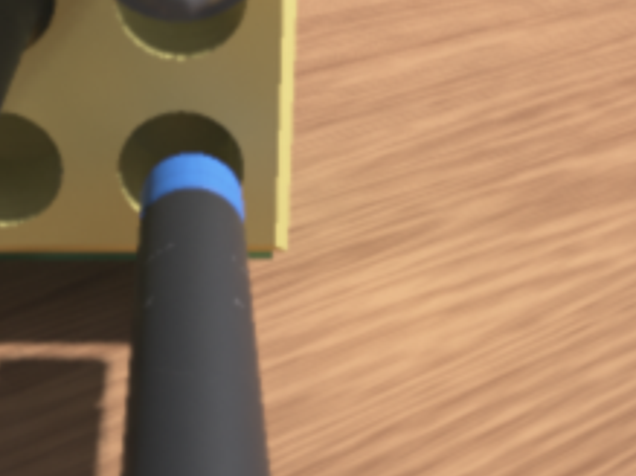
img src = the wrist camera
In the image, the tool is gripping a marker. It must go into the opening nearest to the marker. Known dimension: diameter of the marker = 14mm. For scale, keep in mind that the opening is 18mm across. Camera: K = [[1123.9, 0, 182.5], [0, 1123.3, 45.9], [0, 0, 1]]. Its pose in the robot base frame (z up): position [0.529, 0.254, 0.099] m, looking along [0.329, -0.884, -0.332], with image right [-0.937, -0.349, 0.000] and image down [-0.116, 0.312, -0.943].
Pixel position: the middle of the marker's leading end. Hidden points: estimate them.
[191, 197]

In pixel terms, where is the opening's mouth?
[180, 169]

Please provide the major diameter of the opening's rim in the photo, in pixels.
126 px

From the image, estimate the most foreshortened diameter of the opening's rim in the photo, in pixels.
114 px

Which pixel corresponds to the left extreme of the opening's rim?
[117, 169]

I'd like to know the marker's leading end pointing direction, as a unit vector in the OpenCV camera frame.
[0.00, -0.33, 0.94]

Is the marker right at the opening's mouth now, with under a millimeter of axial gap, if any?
No

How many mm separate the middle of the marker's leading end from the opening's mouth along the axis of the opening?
3.2 mm

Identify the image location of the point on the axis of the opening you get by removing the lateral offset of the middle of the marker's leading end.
[180, 179]

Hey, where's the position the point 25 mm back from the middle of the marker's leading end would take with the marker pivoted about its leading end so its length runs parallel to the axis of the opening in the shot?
[192, 293]

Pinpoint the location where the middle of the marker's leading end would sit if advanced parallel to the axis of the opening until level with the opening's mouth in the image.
[190, 186]

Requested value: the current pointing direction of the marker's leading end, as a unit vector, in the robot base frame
[0.35, -0.94, 0.00]

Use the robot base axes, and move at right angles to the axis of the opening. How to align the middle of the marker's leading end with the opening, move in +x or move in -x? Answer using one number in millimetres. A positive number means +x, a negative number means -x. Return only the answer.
1.3

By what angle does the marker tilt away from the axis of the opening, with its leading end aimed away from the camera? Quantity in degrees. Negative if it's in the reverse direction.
0

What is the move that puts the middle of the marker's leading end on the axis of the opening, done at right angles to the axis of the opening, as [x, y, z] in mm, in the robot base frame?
[1.3, 0.5, 2.7]

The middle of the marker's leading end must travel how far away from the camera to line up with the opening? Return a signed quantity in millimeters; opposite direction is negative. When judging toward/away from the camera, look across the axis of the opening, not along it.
-2.7

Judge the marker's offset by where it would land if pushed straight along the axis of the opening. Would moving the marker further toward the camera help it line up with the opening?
Yes

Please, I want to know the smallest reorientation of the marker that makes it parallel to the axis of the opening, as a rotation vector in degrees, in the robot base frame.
[0, 0, 0]
